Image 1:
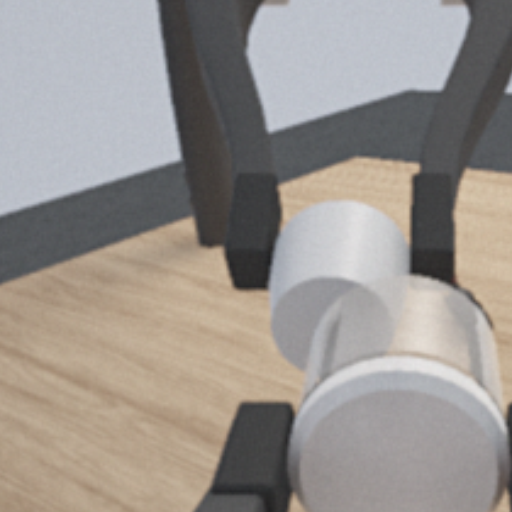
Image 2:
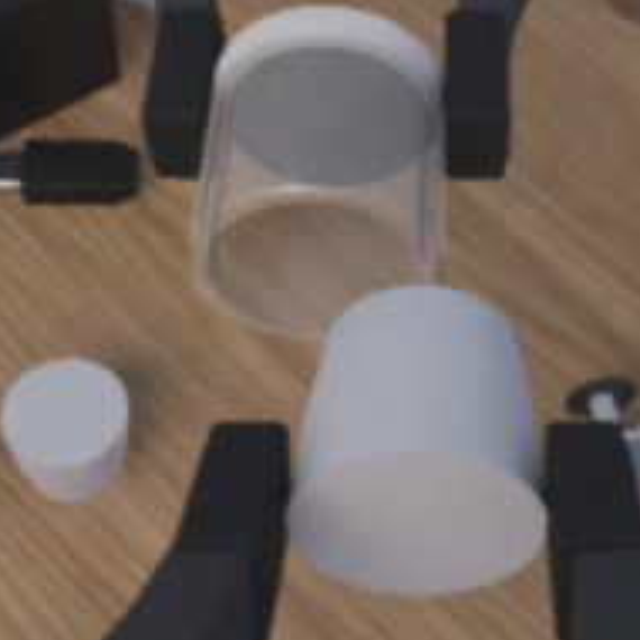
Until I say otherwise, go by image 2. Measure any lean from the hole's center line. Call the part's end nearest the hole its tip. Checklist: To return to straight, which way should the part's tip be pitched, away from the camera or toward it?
The tip should be pitched 5.7° toward the camera.
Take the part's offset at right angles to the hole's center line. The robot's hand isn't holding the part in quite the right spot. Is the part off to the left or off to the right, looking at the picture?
It's off to the right.
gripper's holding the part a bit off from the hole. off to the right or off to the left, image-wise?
to the right
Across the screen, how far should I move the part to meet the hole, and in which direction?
13 mm to the left
